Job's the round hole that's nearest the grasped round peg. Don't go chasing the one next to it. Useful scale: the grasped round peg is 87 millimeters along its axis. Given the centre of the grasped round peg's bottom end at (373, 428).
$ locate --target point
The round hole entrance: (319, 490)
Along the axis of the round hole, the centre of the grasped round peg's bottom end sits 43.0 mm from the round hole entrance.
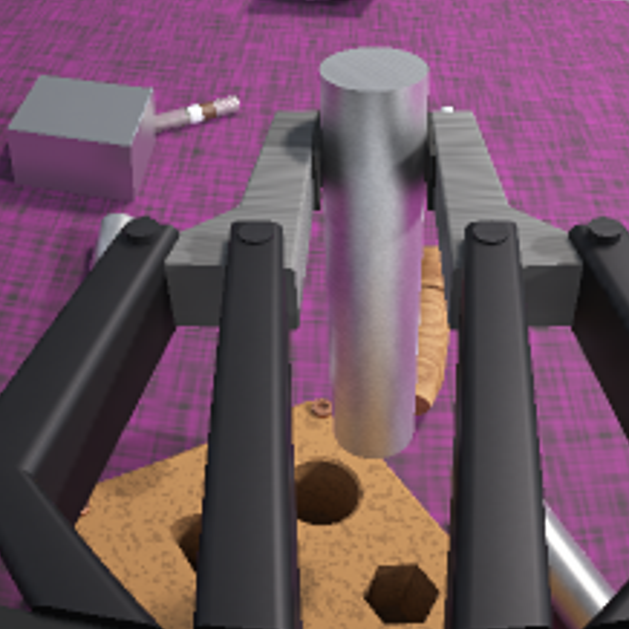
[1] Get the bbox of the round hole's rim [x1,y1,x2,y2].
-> [280, 458, 359, 523]
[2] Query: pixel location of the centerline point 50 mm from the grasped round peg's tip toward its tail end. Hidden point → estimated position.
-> (373, 253)
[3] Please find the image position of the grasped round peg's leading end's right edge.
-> (413, 432)
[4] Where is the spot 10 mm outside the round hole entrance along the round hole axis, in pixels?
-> (322, 473)
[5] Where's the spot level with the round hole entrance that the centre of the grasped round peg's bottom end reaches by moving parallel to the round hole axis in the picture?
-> (352, 512)
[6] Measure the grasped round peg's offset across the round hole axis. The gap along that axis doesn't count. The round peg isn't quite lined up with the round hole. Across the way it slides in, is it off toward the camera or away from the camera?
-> toward
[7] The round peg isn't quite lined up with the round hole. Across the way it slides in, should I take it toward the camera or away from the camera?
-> away
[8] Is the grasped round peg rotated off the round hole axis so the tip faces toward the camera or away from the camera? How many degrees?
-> toward, 6 degrees
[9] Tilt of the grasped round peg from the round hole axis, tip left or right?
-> right
